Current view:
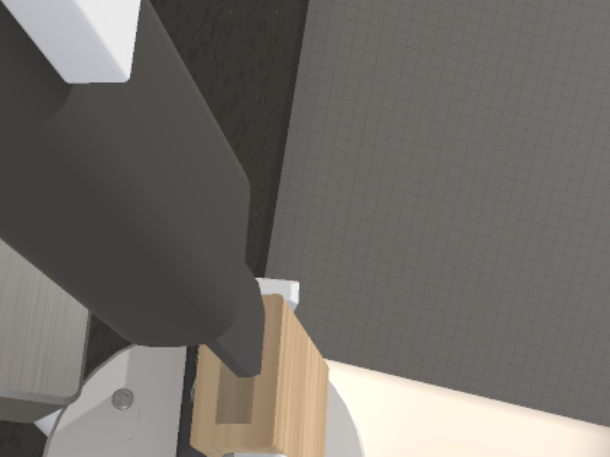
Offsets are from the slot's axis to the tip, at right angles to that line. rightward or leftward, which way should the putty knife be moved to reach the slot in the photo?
leftward
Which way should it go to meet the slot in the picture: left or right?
Left
